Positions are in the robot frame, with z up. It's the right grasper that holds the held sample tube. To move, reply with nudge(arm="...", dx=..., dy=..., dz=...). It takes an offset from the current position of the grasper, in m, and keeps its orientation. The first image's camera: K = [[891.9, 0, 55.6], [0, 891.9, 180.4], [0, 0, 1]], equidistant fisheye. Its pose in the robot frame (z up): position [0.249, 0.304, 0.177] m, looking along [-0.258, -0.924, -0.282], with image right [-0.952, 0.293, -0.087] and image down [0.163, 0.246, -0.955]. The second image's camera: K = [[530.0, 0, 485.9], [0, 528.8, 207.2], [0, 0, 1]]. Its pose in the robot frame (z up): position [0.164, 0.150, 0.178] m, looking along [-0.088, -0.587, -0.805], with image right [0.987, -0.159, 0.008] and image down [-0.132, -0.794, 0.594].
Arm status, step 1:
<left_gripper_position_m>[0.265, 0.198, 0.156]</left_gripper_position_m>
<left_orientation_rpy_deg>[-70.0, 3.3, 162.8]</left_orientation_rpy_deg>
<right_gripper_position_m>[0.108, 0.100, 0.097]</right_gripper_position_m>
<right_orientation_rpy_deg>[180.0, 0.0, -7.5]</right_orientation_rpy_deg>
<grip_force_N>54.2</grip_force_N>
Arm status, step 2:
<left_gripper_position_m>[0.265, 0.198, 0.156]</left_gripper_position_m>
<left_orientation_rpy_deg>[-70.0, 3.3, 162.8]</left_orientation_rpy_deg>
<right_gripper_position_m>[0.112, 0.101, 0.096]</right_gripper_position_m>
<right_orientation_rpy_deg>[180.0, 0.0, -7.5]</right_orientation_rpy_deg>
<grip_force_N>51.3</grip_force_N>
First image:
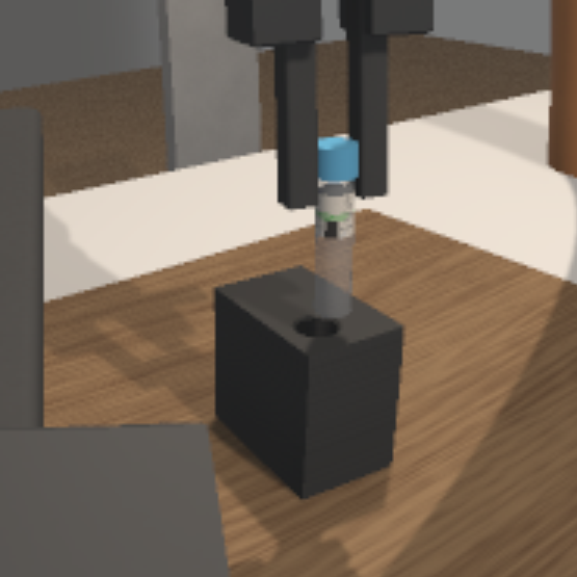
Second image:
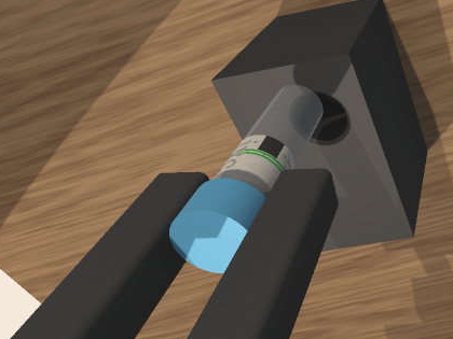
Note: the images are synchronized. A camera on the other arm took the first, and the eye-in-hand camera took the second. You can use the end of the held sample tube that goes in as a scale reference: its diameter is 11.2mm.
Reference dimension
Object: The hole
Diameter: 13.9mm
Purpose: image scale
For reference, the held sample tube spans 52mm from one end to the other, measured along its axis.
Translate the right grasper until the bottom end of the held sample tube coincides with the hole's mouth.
nudge(arm="right", dx=0.000, dy=-0.008, dz=-0.008)
